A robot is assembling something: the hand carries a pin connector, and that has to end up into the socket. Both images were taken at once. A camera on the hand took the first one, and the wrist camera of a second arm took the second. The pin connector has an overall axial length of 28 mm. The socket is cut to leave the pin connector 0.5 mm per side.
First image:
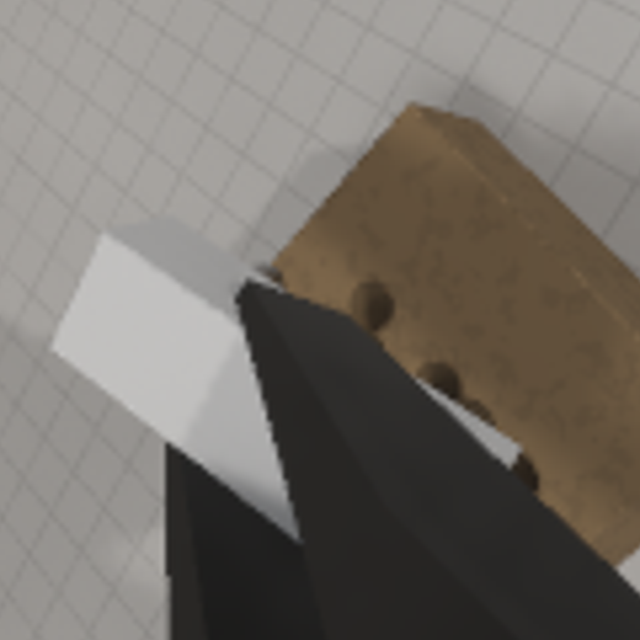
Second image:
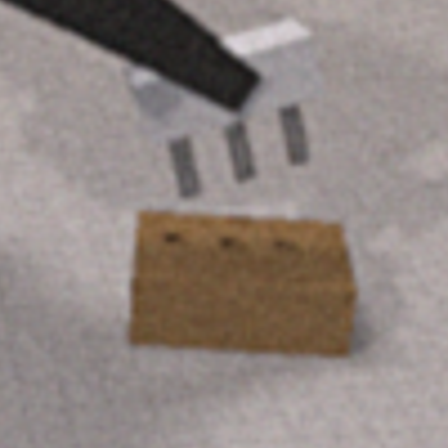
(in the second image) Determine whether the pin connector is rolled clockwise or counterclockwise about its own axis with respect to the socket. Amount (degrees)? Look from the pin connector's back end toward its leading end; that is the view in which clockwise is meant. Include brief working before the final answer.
Across its leading end, its midline runs from (181, 197) to (310, 158)
Matched to the socket, that would run from (180, 191) to (313, 164)
So it's rolled about 13° counterclockwise
Answer: 13 deg counterclockwise

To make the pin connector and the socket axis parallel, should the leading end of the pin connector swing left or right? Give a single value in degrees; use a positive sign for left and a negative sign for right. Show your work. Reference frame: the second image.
Leading end at (246, 177)
10 mm back along its center line: (236, 134)
If it were straight, that would be at (250, 132)
The difference has a component of 13.8 px left
At about 4.87 px/mm, that's 13.8 / 4.87 = 2.8 mm
Its back end leans asin(2.8 / 10) = 16° that way, so its leading end points right
Answer: 16

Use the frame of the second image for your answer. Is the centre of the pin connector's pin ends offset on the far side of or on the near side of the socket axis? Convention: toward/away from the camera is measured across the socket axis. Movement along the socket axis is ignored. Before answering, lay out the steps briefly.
The second image: leading end at (246, 177), socket at (233, 239)
The first image: leading end at (362, 350), socket at (432, 388)
Let g be the gap along the axis, d the offset away from the second image's camera, and s the offset to the right in the second image
s ≈ 1.7 mm
In the second image it looks 13.0 mm out along the axis: 0.91 g + 0.42 d = 13.0
In the first image it looks -3.5 mm across the axis (down is positive): 0.61 d - 0.79 s = -3.5
Solving: g = 15.9 mm, d = -3.5 mm
Answer: Near side
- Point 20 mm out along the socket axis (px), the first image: (325, 385)
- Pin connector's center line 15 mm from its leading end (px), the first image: (302, 379)
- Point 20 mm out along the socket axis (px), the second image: (240, 153)
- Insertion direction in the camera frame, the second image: [-0.02, 0.88, 0.47]
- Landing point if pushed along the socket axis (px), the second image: (240, 247)
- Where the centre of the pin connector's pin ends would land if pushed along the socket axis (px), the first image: (446, 355)
